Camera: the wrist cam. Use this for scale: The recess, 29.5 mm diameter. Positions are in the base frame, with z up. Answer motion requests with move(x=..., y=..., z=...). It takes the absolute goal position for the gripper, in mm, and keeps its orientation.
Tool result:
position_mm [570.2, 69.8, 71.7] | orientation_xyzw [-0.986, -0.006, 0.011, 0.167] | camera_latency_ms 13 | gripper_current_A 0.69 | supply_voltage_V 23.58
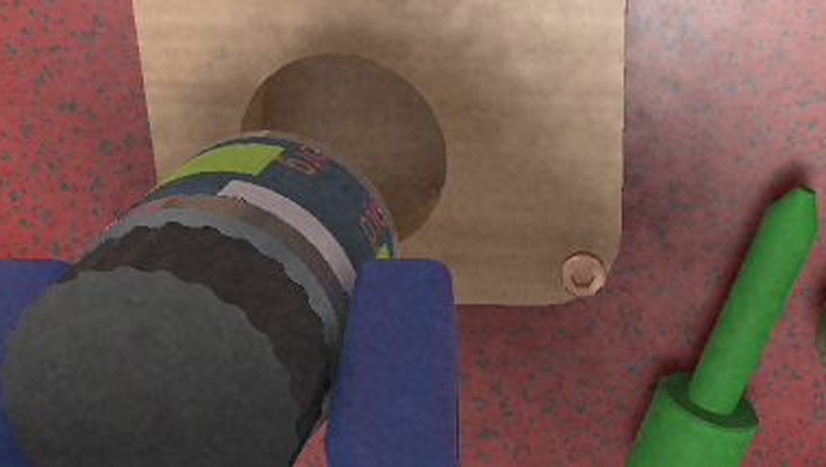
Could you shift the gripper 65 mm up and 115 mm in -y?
move(x=570.2, y=-45.2, z=136.7)
